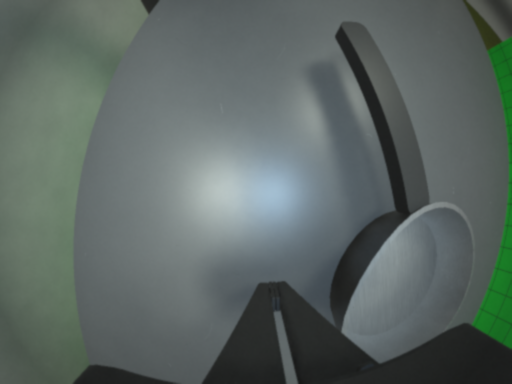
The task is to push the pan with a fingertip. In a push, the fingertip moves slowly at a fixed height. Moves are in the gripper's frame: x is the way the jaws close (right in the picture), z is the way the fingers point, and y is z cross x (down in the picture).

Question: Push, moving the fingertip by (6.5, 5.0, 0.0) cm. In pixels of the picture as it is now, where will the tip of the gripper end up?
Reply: (353, 329)

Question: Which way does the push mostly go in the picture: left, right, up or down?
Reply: right

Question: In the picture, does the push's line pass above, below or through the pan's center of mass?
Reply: Below it

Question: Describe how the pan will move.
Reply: It slides, and turns counterclockwise by about 30° (seen from above).
